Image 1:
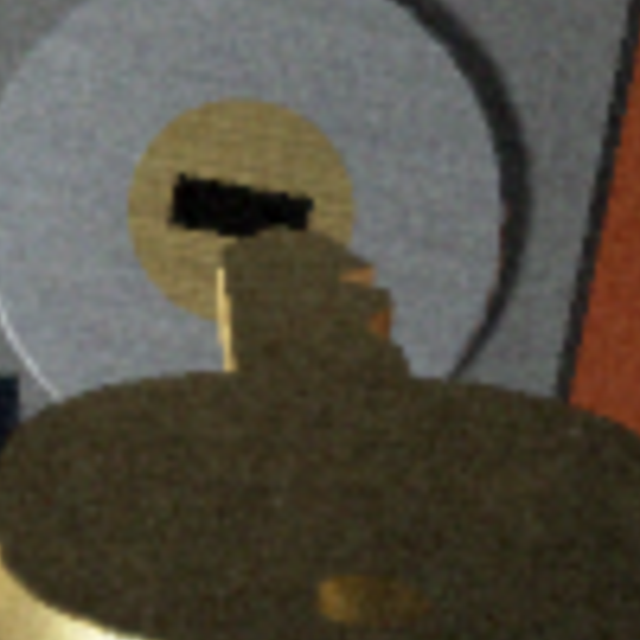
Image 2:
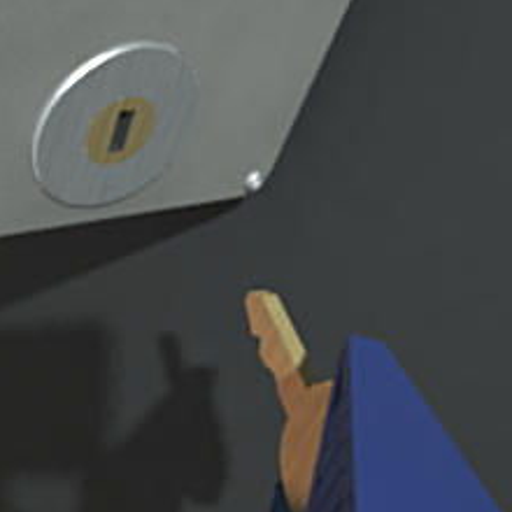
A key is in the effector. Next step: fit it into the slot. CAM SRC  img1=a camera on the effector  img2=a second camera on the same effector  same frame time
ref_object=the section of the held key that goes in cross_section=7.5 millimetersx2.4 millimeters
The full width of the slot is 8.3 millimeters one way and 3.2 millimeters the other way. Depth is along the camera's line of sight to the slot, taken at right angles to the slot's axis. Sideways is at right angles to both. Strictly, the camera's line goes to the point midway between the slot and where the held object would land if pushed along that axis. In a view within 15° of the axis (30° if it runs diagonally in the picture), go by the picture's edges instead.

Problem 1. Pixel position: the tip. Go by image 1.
(296, 253)
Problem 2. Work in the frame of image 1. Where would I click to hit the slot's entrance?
(240, 212)
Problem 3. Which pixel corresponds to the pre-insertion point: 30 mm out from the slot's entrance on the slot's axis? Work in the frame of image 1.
(230, 259)
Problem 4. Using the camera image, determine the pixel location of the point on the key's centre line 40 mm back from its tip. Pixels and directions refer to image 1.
(365, 634)
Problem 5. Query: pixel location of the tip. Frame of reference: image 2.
(254, 296)
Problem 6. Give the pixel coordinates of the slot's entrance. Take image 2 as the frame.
(120, 131)
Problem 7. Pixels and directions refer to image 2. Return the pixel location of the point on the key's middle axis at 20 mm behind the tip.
(306, 406)
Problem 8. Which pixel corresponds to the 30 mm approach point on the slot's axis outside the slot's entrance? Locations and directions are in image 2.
(226, 251)
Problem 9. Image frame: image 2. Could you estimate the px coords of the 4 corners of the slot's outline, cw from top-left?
(119, 110), (135, 109), (122, 151), (106, 153)
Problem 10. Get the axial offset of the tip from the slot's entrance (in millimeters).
37 mm
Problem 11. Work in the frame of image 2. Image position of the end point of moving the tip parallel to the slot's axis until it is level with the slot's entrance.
(123, 145)
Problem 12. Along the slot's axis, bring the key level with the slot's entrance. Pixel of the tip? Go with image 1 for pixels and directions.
(295, 196)
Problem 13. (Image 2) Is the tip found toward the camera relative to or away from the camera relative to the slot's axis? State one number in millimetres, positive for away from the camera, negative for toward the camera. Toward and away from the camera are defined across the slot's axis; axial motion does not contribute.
3
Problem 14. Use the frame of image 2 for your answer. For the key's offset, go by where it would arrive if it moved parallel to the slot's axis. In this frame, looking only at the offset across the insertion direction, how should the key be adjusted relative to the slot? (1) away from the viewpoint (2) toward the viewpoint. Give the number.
2
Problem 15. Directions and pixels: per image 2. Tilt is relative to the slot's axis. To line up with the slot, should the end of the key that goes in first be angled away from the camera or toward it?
toward
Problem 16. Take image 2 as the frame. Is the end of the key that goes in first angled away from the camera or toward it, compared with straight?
away
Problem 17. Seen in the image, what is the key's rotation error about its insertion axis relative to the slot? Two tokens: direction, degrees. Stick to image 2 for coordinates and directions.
anticlockwise 8
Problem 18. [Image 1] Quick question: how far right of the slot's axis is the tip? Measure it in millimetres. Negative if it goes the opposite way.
3
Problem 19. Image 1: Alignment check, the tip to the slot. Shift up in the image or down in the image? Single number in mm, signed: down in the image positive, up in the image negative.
1
